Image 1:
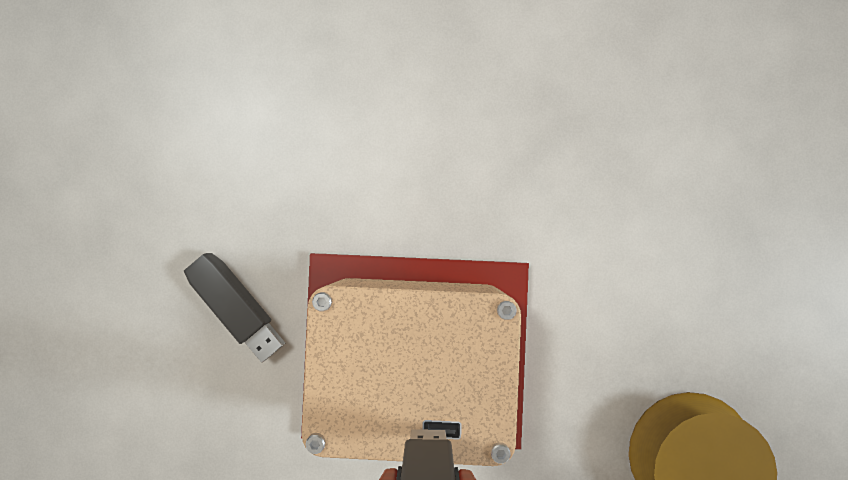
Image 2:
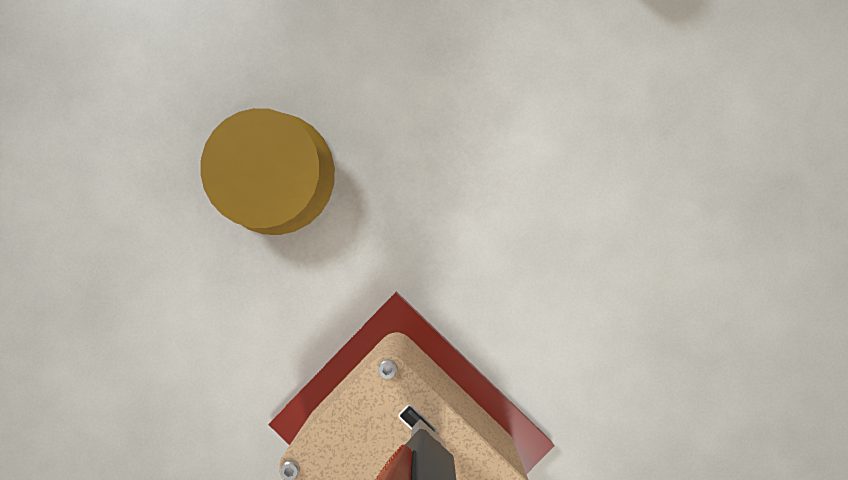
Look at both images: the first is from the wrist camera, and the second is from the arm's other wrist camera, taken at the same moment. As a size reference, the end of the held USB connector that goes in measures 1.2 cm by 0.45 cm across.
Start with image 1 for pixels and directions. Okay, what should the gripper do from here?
Turn the held USB connector 2° clockwise, as seen from its rear end. Shift the held USB connector 4.8 mm right and 0.6 mm to the near side. Then push it straight in.
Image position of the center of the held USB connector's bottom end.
[428, 435]
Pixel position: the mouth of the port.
[441, 429]
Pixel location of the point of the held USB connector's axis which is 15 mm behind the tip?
[428, 458]
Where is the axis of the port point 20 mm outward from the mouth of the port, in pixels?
[443, 458]
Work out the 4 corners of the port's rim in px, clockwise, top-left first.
[424, 421], [460, 423], [459, 438], [423, 436]
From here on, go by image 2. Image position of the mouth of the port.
[417, 423]
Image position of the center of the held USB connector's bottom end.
[428, 435]
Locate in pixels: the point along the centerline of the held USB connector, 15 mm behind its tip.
[428, 457]
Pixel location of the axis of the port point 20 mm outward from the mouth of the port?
[414, 452]
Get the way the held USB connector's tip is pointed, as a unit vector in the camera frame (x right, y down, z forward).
[0.01, 0.00, 1.00]
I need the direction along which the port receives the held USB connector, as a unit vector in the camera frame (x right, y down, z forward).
[0.02, -0.01, 1.00]
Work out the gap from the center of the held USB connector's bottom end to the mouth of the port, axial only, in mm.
3.4 mm
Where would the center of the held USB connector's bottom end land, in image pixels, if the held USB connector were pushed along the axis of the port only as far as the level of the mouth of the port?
[428, 430]
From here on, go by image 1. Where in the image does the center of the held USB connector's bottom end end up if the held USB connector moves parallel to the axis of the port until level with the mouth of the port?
[428, 431]
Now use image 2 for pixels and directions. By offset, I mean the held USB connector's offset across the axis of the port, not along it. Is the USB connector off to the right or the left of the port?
It's off to the right.
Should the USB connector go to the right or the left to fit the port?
It should go to the left.
